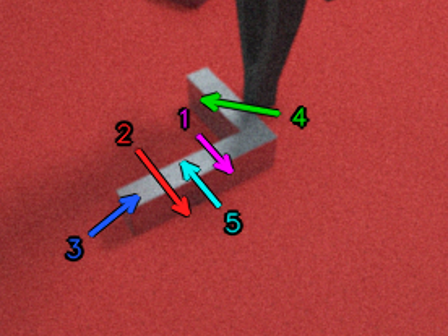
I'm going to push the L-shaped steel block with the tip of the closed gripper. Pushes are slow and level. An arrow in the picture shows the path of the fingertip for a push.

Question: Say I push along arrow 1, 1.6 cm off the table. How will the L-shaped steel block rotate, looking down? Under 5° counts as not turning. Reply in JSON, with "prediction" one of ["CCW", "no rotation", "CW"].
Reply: {"prediction": "no rotation"}
